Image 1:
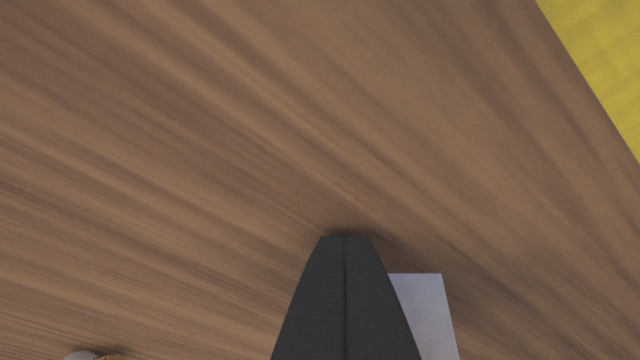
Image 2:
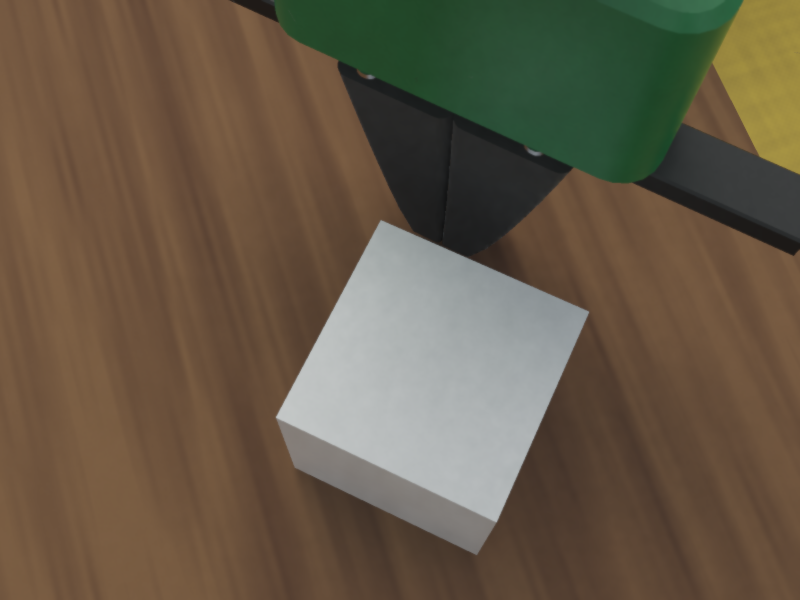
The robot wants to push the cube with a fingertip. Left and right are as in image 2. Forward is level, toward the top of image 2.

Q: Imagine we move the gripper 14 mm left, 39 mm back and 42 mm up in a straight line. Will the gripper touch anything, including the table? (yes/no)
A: yes
